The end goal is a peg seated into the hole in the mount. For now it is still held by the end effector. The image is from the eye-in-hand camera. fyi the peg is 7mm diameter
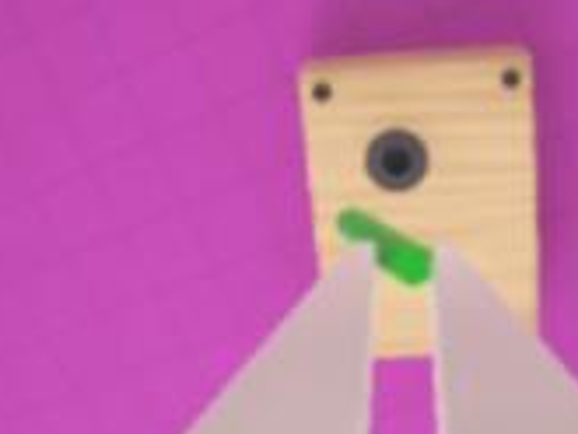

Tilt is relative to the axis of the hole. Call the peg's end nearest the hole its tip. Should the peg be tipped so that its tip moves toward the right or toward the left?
Its tip should move toward the right.
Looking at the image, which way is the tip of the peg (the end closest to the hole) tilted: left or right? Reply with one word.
left
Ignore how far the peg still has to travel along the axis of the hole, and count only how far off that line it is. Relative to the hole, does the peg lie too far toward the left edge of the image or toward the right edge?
It lies too far toward the left edge.
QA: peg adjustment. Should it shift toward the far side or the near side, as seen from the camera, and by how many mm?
Near side, 1.9 mm
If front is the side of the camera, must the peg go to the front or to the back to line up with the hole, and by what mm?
To the front, 1.9 mm.
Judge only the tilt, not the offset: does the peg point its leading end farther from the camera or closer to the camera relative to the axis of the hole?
Farther
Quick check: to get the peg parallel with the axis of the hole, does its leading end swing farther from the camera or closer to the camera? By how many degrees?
11 deg closer
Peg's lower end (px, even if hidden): x=352, y=223
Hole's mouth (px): x=396, y=161
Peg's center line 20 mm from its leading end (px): x=378, y=241
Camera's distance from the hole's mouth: 21.3 cm
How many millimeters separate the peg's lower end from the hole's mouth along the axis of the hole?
Hard to tell at this size: about 24 to 46 mm. A closer look would settle it.
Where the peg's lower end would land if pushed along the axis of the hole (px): x=360, y=166
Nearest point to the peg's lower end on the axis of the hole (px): x=396, y=218
